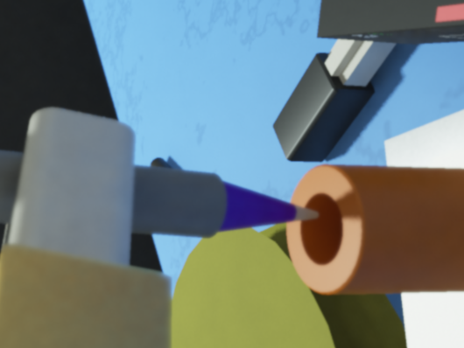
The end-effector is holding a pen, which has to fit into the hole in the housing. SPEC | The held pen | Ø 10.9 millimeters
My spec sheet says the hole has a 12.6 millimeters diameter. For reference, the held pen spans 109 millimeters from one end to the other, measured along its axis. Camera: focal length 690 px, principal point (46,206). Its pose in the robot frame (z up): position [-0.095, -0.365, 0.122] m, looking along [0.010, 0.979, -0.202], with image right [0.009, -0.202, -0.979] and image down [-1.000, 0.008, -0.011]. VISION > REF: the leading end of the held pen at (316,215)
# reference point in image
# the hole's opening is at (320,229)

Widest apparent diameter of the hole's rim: 73 px
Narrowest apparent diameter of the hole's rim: 43 px
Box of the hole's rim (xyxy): [300, 192, 343, 265]
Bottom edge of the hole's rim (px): (320,265)
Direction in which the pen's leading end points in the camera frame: [0.96, 0.08, 0.28]
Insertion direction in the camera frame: [0.98, 0.01, 0.20]
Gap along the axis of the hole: 0 mm
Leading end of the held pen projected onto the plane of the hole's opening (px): (317,215)

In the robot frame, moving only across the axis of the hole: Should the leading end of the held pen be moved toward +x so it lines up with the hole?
No

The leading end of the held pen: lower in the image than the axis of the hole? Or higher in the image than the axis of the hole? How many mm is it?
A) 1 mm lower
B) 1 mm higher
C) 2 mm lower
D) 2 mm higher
D

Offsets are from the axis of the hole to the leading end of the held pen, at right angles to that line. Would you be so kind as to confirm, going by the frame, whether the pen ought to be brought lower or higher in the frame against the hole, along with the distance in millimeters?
Lower, 2 mm

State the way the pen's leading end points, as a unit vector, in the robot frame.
[-0.07, 0.08, -0.99]

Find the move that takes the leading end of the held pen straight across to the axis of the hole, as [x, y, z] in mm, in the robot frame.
[-2.4, -0.9, 0.0]

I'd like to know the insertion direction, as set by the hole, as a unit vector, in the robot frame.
[0.00, 0.00, -1.00]

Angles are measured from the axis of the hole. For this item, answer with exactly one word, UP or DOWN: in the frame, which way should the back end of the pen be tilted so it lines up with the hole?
DOWN

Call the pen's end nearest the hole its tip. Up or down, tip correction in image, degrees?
Up 4°

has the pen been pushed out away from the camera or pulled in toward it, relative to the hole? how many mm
pushed out away from the camera, 1 mm

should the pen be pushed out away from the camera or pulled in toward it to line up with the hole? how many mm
pulled in toward the camera, 1 mm

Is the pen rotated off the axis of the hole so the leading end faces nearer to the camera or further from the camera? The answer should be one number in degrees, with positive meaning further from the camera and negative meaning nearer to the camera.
5
